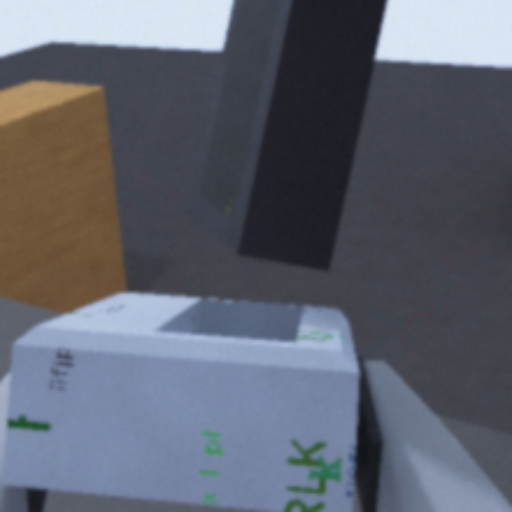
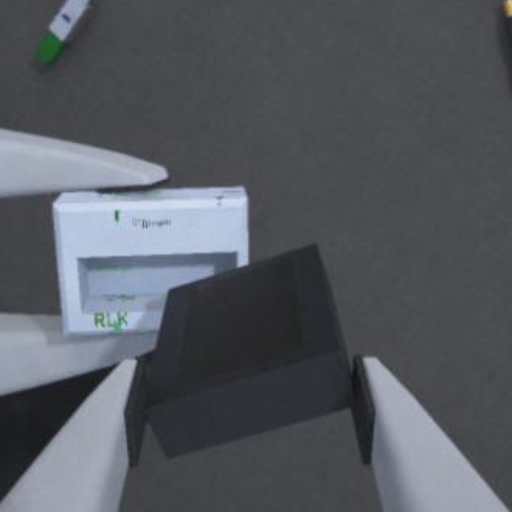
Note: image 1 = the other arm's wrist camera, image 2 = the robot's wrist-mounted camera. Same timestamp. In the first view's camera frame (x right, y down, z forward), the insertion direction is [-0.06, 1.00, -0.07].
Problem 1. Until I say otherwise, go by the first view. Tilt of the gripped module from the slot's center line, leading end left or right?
left

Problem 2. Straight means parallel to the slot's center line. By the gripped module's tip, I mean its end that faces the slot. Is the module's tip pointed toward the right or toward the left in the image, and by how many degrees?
Toward the left, 9°

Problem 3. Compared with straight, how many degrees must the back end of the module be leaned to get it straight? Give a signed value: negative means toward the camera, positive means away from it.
+5°

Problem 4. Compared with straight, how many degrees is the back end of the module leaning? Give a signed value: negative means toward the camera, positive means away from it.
-5°

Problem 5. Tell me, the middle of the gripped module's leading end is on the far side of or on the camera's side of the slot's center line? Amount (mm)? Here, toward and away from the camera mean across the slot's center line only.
far side, 29.5 mm

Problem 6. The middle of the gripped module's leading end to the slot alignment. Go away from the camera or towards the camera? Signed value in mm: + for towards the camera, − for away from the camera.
29.5

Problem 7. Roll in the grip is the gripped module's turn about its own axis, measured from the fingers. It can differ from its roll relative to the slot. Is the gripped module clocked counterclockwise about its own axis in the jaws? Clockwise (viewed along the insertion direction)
yes

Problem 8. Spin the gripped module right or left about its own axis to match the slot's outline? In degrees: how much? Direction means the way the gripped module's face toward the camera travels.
left, 19 degrees

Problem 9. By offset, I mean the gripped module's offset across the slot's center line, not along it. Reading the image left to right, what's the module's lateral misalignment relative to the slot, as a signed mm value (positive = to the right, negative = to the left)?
+0.9 mm

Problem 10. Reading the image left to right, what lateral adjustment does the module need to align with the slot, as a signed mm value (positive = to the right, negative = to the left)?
-0.9 mm
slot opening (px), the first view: [240, 317]
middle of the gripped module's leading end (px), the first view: [249, 238]
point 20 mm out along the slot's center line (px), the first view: [247, 195]
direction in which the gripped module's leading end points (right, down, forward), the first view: [-0.21, 0.98, 0.03]
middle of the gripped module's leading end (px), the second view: [250, 287]
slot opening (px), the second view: [159, 282]
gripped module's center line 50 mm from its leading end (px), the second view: [250, 385]
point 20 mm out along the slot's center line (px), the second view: [156, 304]
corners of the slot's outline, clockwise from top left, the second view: [76, 257], [238, 251], [239, 307], [81, 314]
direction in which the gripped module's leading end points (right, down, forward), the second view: [-0.02, -0.39, 0.92]
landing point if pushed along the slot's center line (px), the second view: [247, 275]
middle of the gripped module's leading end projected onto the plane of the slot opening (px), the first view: [246, 300]

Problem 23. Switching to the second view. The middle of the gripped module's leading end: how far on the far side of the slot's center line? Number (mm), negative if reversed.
-1.3

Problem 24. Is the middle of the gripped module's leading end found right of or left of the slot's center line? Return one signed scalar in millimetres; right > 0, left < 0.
29.5
